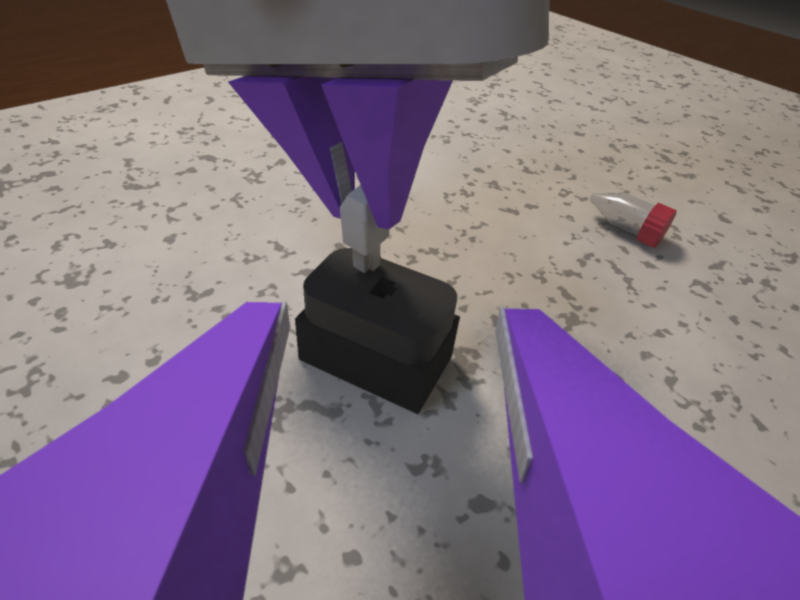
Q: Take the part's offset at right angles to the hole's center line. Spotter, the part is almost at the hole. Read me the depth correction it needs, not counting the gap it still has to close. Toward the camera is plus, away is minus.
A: +13.0 mm

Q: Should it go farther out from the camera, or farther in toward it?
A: Farther in toward the camera, 13.0 mm.

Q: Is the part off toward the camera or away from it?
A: away

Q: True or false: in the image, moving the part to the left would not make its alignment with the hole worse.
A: False

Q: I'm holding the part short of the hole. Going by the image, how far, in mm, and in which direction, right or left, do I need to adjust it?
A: 7.4 mm, right

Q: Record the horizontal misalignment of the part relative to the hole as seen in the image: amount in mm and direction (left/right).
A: 7.4 mm left

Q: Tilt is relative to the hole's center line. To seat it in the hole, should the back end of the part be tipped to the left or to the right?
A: right

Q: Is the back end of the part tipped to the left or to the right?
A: left

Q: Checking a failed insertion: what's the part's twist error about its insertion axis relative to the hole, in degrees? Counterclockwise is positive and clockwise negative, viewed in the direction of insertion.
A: -9.9°

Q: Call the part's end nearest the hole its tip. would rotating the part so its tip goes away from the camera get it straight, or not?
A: no

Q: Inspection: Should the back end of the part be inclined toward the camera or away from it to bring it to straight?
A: The back end should be inclined 7.9° away from the camera.

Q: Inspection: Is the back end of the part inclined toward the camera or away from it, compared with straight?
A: The back end is inclined 7.9° toward the camera.
